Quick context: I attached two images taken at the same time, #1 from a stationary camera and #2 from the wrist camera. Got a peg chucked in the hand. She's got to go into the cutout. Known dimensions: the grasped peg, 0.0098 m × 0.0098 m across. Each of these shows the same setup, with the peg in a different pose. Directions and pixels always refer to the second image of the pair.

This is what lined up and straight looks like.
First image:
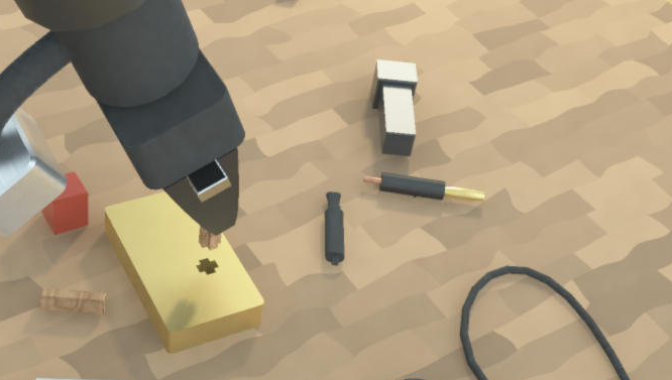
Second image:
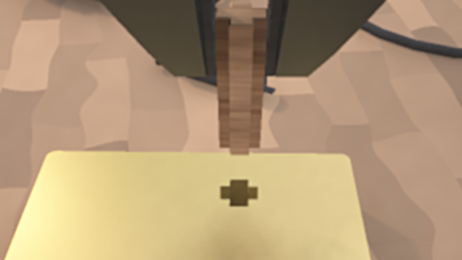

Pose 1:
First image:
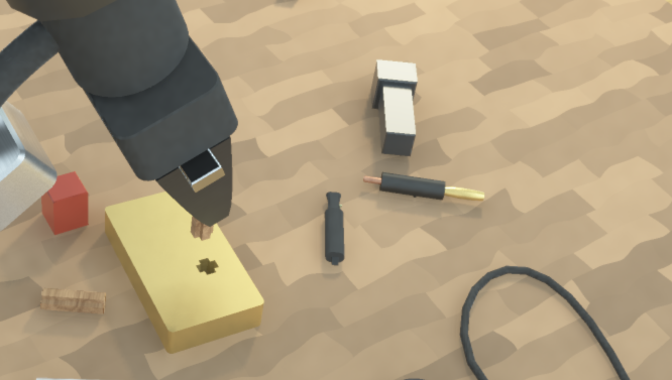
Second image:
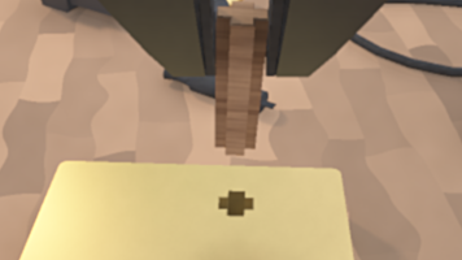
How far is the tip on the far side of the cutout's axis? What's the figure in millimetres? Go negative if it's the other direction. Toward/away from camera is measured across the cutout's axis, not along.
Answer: -4.7
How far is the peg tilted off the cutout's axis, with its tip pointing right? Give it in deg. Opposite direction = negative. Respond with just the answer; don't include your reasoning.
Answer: -3
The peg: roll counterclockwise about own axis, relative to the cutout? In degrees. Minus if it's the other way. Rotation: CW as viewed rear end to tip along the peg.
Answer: 2
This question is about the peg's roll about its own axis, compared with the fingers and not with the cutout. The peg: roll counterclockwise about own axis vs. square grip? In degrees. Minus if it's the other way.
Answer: 0
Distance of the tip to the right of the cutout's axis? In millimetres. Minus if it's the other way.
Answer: -0.4
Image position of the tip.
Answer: (234, 143)
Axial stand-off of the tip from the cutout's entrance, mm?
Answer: 25.1 mm

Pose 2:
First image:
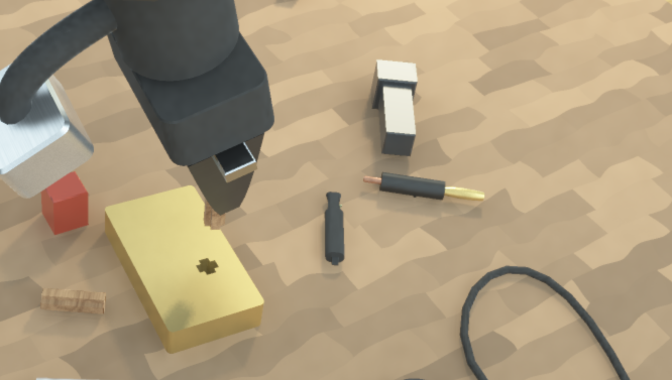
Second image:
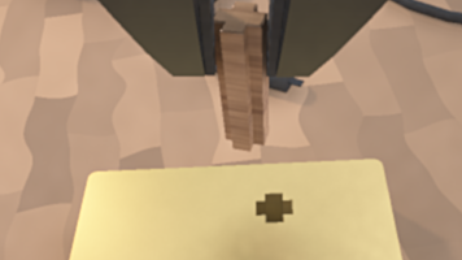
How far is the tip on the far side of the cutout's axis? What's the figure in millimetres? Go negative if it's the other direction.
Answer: 4.8
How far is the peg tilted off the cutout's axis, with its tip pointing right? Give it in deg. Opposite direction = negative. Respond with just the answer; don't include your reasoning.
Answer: 0
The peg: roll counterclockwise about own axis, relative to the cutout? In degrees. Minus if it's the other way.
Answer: -16
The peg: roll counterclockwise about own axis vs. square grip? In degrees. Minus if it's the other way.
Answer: -16
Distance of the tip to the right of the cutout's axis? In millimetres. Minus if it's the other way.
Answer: -6.4
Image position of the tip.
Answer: (247, 136)
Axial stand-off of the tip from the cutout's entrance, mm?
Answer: 22.4 mm
